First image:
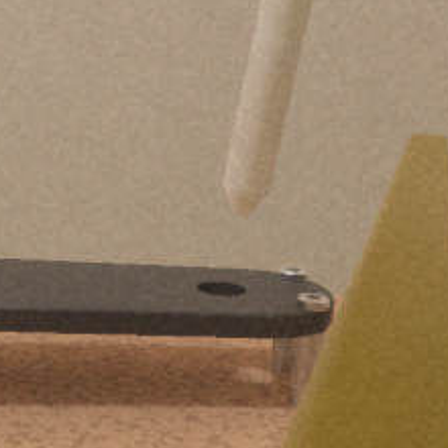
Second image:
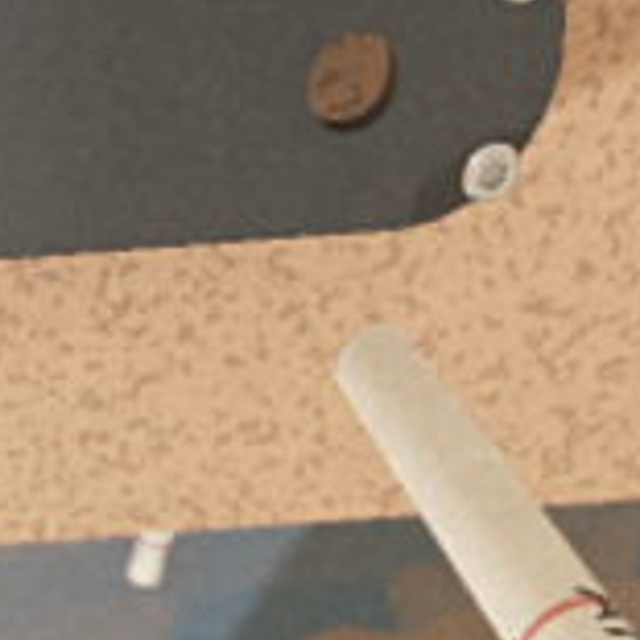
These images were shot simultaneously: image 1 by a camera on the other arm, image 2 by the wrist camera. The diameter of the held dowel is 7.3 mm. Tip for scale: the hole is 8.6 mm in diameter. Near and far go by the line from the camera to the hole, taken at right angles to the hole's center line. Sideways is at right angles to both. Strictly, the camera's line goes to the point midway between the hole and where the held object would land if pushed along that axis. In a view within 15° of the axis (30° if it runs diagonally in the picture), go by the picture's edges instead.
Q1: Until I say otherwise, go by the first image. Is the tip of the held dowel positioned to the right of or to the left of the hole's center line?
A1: Right
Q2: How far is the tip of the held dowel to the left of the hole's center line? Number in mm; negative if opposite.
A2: -1.8
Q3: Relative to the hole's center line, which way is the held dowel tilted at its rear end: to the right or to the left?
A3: Right
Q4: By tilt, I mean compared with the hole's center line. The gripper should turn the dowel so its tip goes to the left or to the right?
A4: So the tip goes to the right.
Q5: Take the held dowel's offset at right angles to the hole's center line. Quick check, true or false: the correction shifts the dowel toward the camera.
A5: False
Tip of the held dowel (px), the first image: (240, 214)
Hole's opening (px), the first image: (222, 288)
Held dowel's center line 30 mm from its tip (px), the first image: (282, 19)
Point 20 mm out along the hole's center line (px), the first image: (232, 174)
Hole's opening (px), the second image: (353, 84)
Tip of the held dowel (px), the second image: (359, 341)
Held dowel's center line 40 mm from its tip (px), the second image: (533, 590)
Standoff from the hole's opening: 16.9 mm
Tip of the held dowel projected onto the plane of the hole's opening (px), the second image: (325, 270)
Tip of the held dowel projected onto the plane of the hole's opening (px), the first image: (230, 320)
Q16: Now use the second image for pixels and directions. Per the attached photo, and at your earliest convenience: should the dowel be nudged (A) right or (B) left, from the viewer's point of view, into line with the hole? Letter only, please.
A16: A
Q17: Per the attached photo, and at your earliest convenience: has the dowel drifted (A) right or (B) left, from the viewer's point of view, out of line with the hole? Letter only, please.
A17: B
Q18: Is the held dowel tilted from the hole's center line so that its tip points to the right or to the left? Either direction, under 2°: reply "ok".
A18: Left
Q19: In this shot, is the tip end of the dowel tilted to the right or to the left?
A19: It's tilted to the left.
